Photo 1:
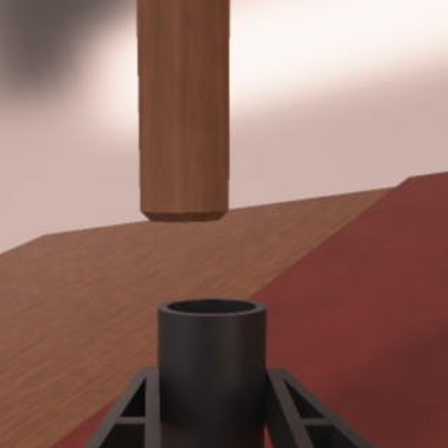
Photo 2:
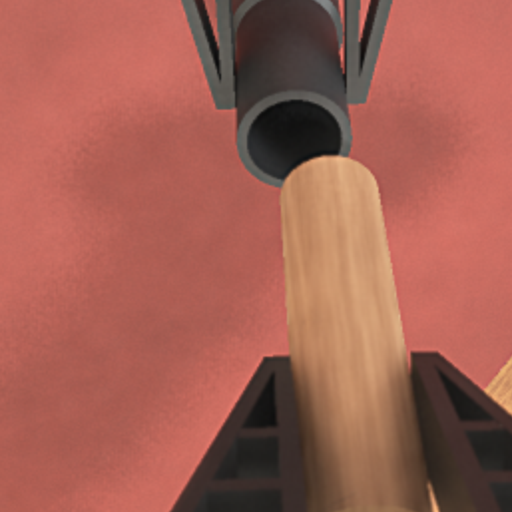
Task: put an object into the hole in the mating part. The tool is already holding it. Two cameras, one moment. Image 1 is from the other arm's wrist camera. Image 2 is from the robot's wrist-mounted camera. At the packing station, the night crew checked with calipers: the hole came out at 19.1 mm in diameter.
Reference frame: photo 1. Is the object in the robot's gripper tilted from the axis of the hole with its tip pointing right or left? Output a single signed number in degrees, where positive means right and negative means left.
0
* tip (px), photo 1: (184, 220)
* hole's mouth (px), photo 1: (211, 306)
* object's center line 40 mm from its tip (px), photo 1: (183, 13)
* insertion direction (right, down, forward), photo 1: [0.02, 0.98, 0.20]
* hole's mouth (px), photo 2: (294, 141)
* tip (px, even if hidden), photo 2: (328, 191)
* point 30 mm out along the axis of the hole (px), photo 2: (301, 234)
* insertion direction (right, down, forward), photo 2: [-0.02, -0.69, 0.72]
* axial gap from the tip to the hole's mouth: 18.1 mm
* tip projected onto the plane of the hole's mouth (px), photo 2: (322, 137)
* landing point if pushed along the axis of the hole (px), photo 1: (185, 307)
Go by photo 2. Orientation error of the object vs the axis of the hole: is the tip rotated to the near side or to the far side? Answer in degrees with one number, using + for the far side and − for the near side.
0
